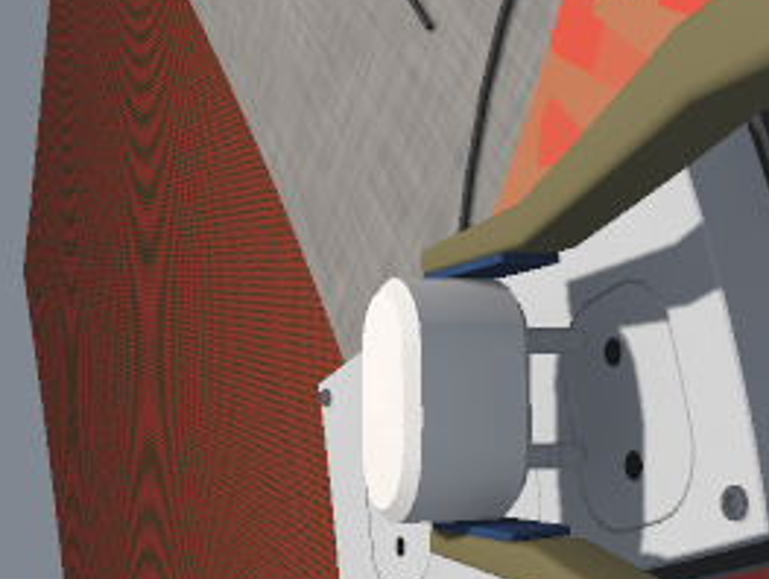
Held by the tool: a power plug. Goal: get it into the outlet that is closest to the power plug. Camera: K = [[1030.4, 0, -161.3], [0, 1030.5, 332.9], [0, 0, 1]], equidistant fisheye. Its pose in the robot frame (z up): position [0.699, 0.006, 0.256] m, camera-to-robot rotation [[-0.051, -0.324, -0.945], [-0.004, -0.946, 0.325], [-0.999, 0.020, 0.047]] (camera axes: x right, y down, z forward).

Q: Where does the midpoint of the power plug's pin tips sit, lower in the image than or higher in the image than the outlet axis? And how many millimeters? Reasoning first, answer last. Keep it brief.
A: Tip at (582,397), outlet at (623,408)
Gap along the axis ≈ 1.7 mm
Pushed straight in, it lands at (590,397)
Its miss has a component of 13.2 px toward the top of the picture
Scale that way ≈ 6.07 px/mm
Offset = 13.2 / 6.07 = 2.2 mm
=> 2.2 mm higher
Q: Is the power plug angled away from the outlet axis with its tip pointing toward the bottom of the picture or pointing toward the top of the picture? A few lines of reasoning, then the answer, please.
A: Tip at (582,397)
30 mm back along its center line: (431,400)
If it were straight, that would be at (441,405)
The difference has a component of 6.4 px toward the top of the picture
At about 6.29 px/mm, that's 6.4 / 6.29 = 1.0 mm
Its rear end leans asin(1.0 / 30) = 2° that way, so its tip points toward the bottom of the picture
=> down
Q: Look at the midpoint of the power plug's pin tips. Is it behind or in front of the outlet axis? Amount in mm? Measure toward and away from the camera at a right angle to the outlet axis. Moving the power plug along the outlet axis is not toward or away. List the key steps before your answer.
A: Tip at (582,397), outlet at (623,408)
Gap along the axis ≈ 1.7 mm
Pushed straight in, it lands at (590,397)
Its miss has a component of 33.3 px away from the viewer
Scale that way ≈ 3.55 px/mm
Offset = 33.3 / 3.55 = 9.4 mm
=> 9.4 mm behind
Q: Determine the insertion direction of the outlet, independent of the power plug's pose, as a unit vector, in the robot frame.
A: [0.00, 0.00, -1.00]
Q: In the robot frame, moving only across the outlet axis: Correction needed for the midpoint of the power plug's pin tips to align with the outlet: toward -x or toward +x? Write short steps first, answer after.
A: Move toward the bottom of the picture ≈ 2.2 mm, along [-0.23, -0.97, 0.00]
Move away from the viewer ≈ -9.4 mm, along [-0.97, 0.23, 0.00]
x: 2.2 × -0.23 + -9.4 × -0.97 = 8.6 mm
=> +x
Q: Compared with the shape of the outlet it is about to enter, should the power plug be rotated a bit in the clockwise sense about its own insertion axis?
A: No
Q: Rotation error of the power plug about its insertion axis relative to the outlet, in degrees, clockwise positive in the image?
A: +14
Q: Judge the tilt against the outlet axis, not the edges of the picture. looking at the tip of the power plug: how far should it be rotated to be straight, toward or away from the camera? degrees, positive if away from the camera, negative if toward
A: +7°
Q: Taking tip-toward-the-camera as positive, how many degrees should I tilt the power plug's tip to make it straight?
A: -7 degrees
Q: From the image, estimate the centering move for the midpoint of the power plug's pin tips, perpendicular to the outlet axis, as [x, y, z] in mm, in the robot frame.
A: [8.6, -4.3, 0.0]
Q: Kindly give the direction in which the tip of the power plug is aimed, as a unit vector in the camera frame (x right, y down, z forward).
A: [0.99, 0.00, -0.17]
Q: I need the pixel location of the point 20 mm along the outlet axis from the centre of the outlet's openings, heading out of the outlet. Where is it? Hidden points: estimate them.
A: (532,414)
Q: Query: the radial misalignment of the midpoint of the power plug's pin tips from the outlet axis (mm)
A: 9.6
